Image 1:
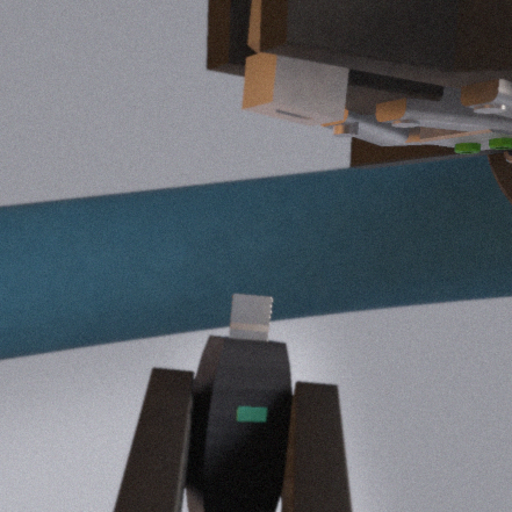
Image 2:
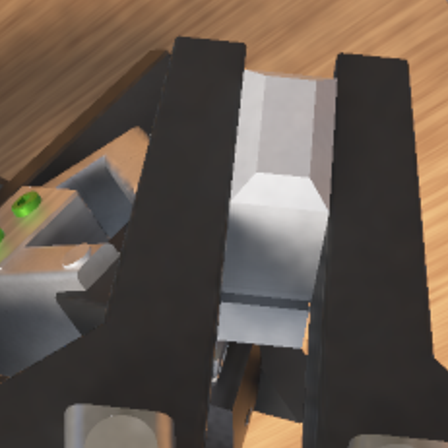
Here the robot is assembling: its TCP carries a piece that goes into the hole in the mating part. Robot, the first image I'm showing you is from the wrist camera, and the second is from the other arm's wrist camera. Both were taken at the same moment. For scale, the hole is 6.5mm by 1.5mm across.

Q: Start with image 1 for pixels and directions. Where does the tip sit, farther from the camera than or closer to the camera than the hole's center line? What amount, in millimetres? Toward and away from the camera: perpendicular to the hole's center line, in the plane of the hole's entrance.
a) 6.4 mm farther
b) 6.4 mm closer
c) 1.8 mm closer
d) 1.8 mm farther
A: b
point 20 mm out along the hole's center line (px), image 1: (277, 260)
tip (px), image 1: (251, 295)
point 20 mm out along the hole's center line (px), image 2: (251, 378)
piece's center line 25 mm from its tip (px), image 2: (212, 437)
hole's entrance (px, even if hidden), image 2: (265, 281)
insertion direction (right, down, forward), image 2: [0.05, -0.57, -0.82]
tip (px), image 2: (220, 342)
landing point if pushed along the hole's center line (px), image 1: (270, 101)
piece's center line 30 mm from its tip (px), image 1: (230, 511)
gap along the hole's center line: 25.2 mm

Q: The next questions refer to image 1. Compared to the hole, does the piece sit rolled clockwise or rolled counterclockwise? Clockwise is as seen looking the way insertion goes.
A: counterclockwise
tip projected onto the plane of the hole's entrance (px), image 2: (232, 217)
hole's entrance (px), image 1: (292, 114)
